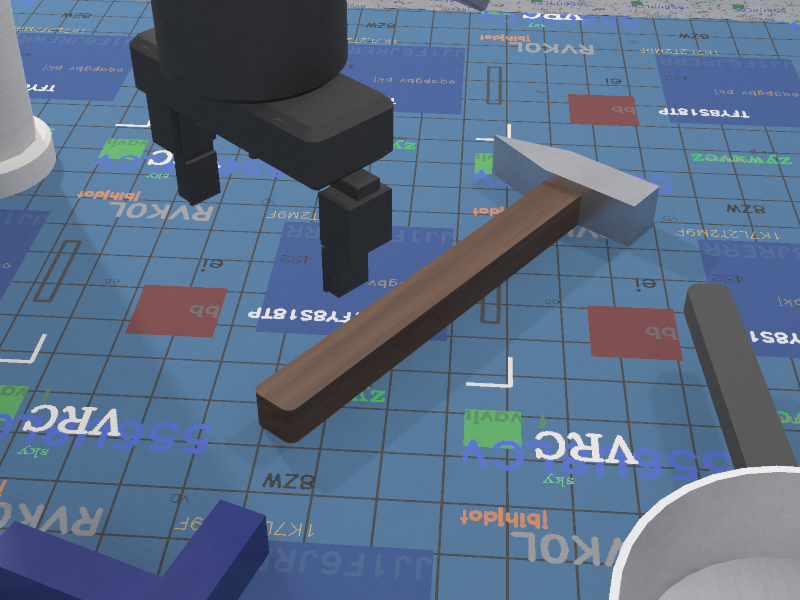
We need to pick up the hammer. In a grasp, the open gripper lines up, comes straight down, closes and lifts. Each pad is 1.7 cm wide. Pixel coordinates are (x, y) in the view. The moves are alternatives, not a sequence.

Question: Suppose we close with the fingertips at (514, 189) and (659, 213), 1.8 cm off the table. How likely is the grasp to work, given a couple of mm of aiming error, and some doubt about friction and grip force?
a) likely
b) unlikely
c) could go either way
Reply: c

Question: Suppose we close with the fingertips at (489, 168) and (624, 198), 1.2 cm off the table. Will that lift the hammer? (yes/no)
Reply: no
